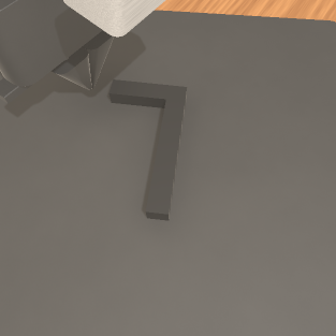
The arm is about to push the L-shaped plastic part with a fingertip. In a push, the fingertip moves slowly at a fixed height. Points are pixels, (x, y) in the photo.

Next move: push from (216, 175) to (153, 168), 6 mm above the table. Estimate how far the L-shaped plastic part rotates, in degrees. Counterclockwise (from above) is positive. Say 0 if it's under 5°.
-18

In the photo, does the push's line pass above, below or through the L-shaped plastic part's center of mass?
Below it

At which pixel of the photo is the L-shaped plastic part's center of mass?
(159, 130)

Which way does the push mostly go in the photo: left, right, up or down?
left
